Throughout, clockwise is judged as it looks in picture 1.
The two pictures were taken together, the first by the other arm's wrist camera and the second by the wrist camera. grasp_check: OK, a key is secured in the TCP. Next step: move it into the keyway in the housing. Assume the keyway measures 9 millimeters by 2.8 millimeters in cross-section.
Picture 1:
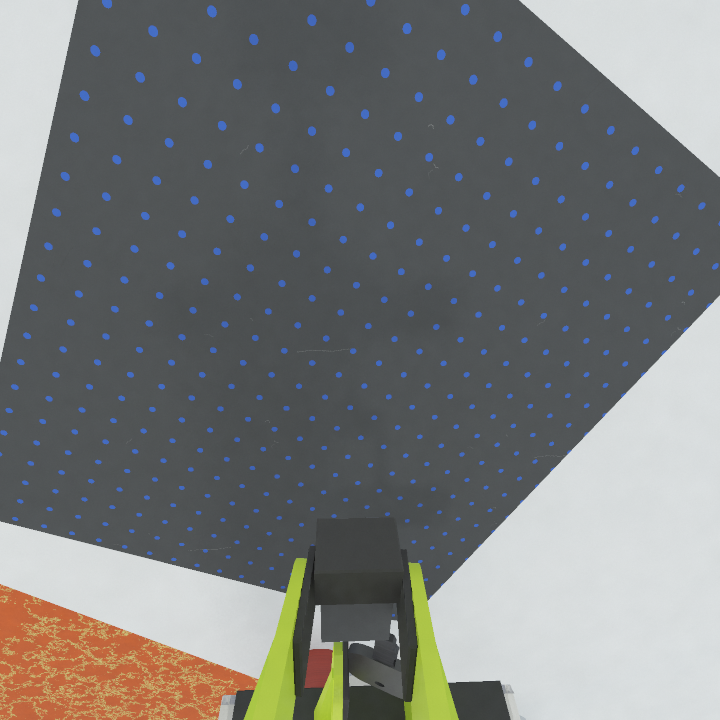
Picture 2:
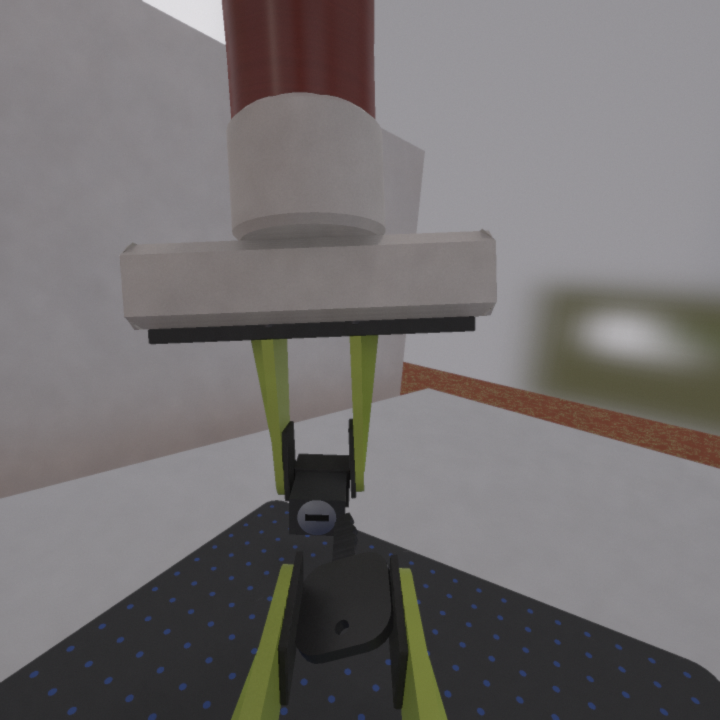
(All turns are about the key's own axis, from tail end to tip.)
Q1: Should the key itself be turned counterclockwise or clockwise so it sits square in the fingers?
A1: counterclockwise
